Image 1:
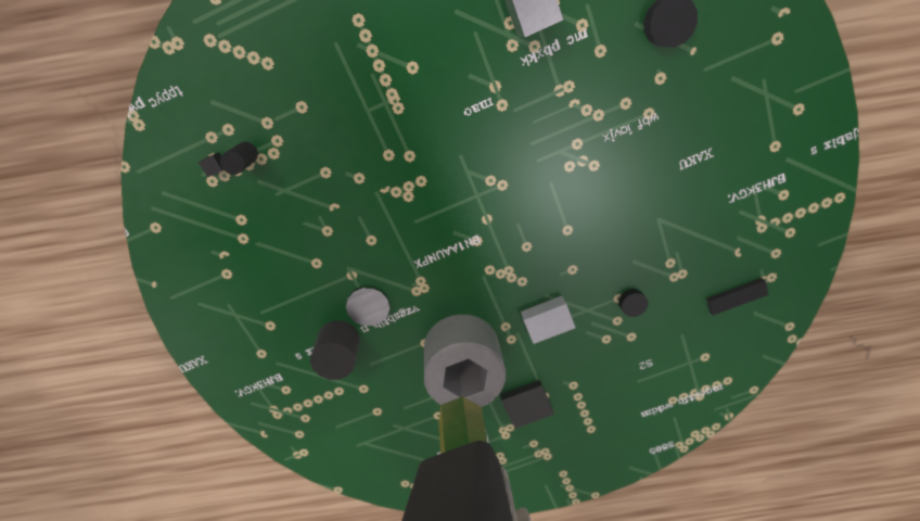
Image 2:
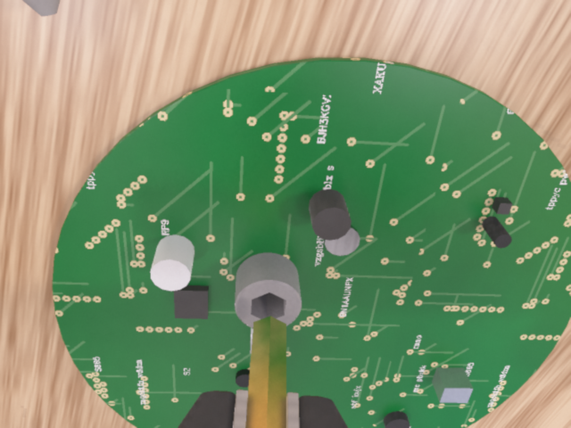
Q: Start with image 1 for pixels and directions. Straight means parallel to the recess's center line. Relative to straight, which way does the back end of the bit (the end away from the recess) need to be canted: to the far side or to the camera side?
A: Camera side
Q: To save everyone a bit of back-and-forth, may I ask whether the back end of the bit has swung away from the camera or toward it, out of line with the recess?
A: Away
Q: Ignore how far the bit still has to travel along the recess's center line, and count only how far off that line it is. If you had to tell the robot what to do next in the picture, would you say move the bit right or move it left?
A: I'd say move it right.
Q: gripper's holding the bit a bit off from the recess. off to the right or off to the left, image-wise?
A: to the left
